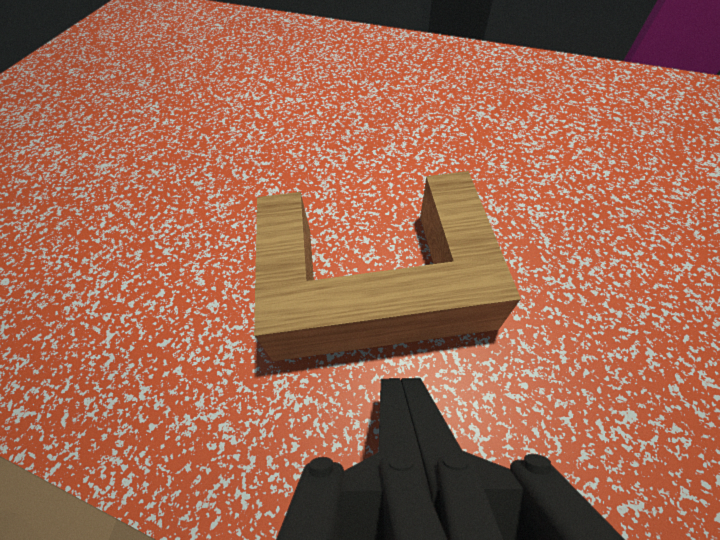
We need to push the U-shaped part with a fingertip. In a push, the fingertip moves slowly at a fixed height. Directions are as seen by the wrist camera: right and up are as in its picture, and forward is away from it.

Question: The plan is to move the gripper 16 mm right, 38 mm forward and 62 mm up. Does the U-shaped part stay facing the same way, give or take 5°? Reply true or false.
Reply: false

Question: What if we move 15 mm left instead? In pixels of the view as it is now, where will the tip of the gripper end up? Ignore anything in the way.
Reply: (360, 409)

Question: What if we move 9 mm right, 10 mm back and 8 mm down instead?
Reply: (434, 445)
